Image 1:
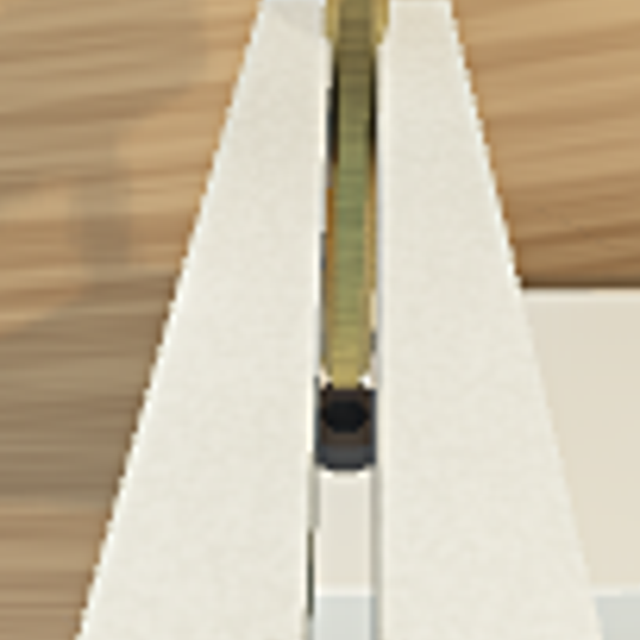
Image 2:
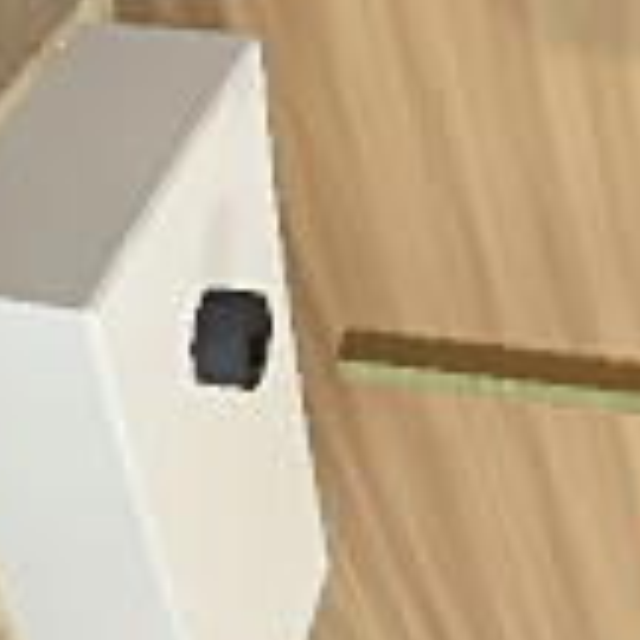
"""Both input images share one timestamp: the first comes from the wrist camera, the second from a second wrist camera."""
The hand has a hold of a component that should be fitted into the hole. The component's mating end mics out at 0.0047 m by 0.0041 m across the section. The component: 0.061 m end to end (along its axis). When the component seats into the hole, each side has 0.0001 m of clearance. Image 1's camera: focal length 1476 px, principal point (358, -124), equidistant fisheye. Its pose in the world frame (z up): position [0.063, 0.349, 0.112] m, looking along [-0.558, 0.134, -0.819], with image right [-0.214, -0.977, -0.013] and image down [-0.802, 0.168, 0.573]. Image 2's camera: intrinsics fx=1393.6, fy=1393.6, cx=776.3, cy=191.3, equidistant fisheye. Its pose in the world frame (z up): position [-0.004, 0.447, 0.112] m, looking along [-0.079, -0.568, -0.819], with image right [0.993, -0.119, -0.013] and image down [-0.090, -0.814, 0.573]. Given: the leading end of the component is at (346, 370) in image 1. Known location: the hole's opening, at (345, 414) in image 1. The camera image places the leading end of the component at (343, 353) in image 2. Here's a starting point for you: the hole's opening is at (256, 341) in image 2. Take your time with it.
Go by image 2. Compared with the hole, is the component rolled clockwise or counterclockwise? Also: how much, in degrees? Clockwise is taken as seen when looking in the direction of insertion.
Unclear from this view: somewhere between 30 degrees clockwise and 5 degrees counterclockwise. A closer look or another angle would help.
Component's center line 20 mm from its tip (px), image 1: (350, 235)
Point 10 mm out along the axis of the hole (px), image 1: (346, 356)
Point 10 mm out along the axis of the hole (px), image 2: (368, 356)
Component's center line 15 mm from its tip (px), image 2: (516, 373)
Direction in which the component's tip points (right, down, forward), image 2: [-0.99, -0.10, -0.06]
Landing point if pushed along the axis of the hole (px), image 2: (256, 341)
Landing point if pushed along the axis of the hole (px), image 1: (345, 414)
